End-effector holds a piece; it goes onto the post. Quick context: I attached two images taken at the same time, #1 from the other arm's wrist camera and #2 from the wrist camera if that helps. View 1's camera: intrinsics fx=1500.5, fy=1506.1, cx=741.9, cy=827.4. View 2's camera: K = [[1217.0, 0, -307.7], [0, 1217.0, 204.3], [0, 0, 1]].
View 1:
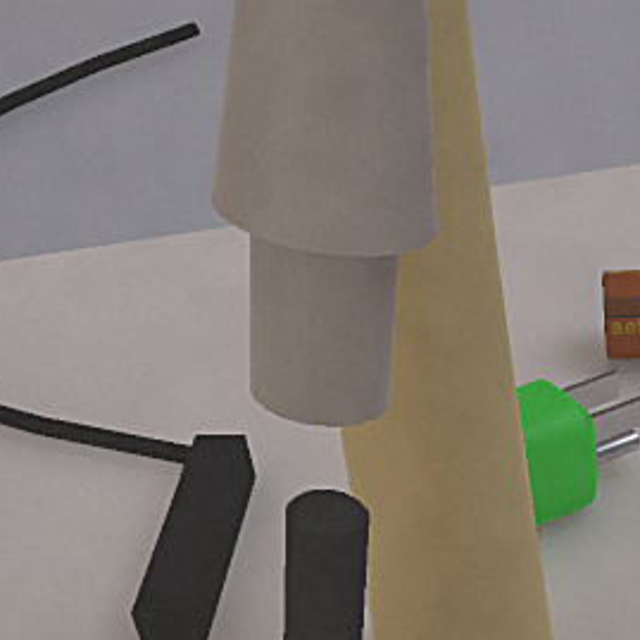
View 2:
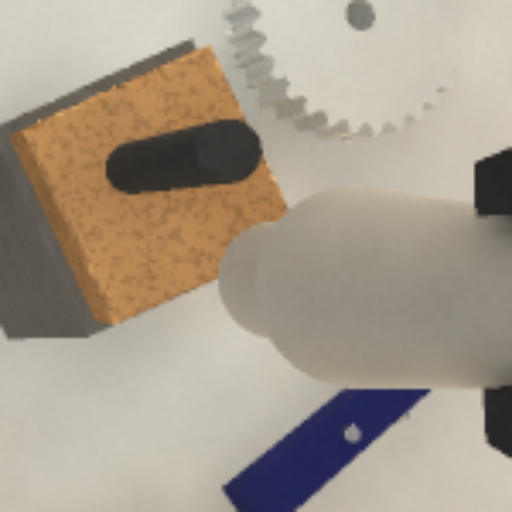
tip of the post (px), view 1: (328, 505)
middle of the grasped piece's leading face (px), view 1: (320, 395)
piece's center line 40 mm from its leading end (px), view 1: (332, 29)
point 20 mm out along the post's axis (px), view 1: (334, 334)
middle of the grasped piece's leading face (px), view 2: (277, 280)
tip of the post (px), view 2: (231, 150)
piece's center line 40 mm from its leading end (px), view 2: (448, 294)
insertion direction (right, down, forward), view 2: [0.04, 0.03, 1.00]
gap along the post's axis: 4.1 mm
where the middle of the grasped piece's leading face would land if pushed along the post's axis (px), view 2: (264, 279)
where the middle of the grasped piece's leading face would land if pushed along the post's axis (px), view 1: (319, 427)
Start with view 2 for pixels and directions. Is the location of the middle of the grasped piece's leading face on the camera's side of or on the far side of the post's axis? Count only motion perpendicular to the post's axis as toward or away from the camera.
far side
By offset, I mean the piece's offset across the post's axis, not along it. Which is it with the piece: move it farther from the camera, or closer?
Move it closer to the camera, 3.4 mm.
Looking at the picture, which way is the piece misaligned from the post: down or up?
Down
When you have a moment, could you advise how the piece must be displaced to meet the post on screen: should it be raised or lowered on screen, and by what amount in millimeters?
Raised, 18.0 mm
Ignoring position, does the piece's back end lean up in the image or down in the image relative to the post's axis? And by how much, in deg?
0°
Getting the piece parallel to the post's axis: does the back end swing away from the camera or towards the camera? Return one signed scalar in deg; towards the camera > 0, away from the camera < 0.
0
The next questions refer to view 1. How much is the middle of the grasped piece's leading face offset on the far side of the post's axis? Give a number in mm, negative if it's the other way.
18.3
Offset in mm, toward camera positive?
-18.3 mm
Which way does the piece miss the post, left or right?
left
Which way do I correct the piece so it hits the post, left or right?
right
